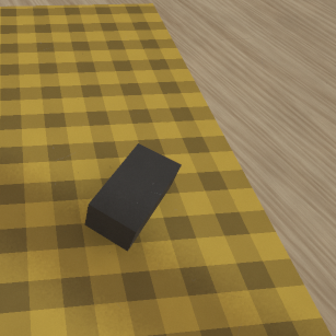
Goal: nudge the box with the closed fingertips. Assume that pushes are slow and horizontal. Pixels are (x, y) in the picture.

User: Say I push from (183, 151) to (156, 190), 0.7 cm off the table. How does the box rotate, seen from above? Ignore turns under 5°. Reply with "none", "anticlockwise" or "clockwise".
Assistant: clockwise
